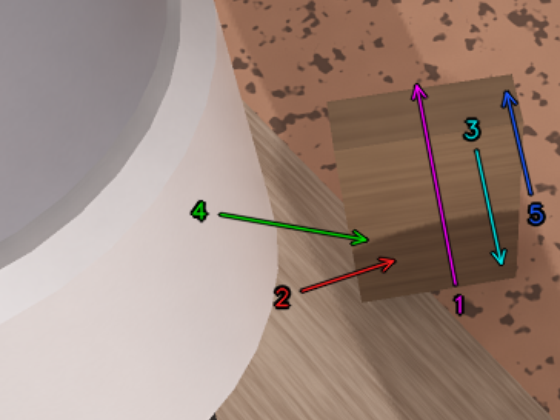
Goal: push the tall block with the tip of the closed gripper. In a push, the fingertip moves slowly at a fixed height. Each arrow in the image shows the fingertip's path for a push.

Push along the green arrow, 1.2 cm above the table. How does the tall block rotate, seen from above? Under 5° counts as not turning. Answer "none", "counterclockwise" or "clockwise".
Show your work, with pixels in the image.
The push goes from (220, 214) to (365, 239).
In the image, it goes mostly right.
The center of mass is at (430, 198). Projected to the push's height, it's at (434, 251).
The push's line passes through the center of mass.
Pushing right, through the center of mass, slides it with almost no turn.
Answer: none
